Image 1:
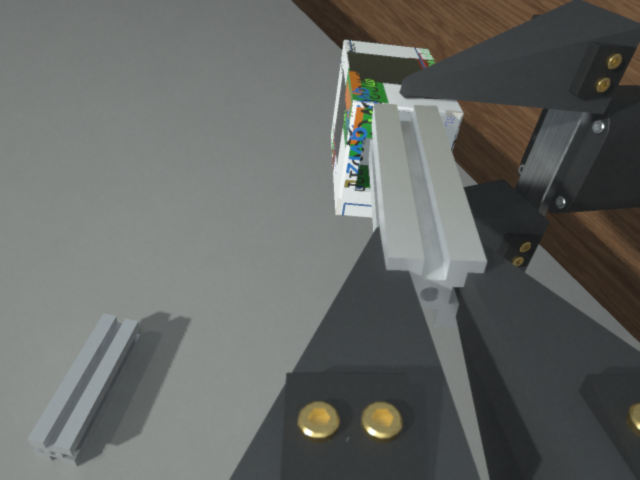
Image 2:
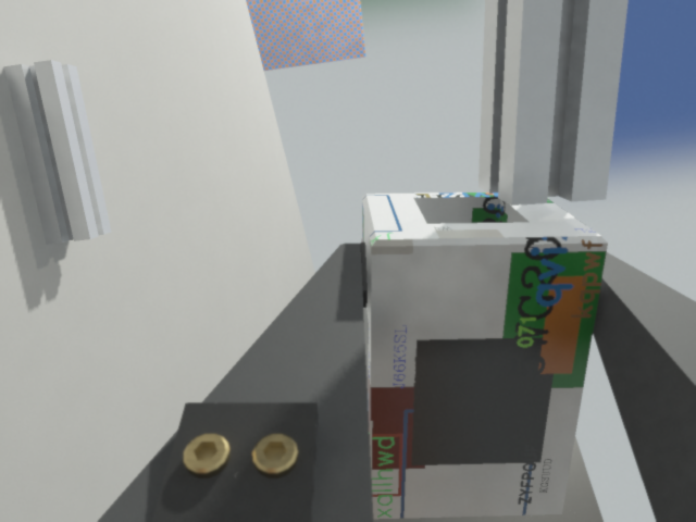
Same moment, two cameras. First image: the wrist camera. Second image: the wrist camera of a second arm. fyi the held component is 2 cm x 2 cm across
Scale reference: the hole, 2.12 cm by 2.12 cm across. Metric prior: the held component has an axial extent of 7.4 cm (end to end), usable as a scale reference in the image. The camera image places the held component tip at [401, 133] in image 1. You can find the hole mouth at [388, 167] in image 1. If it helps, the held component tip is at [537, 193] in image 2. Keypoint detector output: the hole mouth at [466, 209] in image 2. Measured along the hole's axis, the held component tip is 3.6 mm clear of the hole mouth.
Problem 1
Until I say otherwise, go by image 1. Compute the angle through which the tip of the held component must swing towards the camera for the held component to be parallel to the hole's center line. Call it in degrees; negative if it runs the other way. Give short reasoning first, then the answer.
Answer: If it were straight, the held component would be seen about 27° from end-on
It's seen about 28° from end-on
Its back end leans 28 - 27 = 1° away from the camera, so its tip points towards the camera
Answer: -1
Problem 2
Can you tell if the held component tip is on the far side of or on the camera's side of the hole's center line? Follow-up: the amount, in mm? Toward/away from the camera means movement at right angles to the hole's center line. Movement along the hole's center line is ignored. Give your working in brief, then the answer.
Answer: Image 1: tip at [401, 133], hole at [388, 167]
Image 2: tip at [537, 193], hole at [466, 209]
Let g be the gap along the axis, d the offset away from image 1's camera, and s the offset to the right in image 1
s ≈ 7.1 mm
In image 1 it looks -9.9 mm out along the axis: 0.51 g + 0.86 d - 0.03 s = -9.9
In image 2 it looks 4.3 mm out along the axis: 0.96 g - 0.17 d - 0.21 s = 4.3
Solving: g = 3.7 mm, d = -13.4 mm
Answer: camera's side, 13.4 mm
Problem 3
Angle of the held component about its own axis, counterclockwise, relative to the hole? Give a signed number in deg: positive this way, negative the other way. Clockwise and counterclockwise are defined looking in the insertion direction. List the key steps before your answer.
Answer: Across its tip, its midline runs from [371, 132] to [432, 134]
Matched to the hole, that would run from [371, 129] to [431, 137]
So it's rolled about 5° counterclockwise
Answer: 5
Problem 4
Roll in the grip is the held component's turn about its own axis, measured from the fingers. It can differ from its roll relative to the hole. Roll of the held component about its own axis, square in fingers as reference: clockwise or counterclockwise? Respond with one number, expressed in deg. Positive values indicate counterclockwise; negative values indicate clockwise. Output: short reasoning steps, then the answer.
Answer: Across its tip, its midline runs from [371, 132] to [432, 134]
Square in the fingers, that would run from [371, 132] to [432, 134]
So it's rolled about 0°
Answer: 0
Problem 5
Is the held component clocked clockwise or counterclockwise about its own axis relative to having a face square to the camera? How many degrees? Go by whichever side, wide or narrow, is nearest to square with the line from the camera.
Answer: clockwise, 16°
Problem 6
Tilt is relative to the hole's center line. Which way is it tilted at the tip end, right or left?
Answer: right
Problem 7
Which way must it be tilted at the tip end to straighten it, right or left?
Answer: left
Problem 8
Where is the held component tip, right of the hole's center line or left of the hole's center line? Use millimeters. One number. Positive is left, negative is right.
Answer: -7.1
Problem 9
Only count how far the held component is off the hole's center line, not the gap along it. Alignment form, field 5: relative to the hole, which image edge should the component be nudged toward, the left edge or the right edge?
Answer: Left edge
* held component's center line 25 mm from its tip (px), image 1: [408, 173]
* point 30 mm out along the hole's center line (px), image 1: [400, 217]
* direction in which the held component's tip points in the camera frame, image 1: [0.04, -0.63, 0.78]
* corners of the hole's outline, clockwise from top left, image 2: [413, 197], [500, 196], [530, 222], [426, 223]
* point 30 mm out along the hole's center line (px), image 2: [477, 66]
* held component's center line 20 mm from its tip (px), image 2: [544, 98]
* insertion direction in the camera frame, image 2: [0.01, 0.93, 0.36]
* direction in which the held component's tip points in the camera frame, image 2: [0.04, 0.95, 0.32]
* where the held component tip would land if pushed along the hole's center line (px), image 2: [535, 209]
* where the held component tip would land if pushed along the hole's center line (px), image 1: [400, 128]
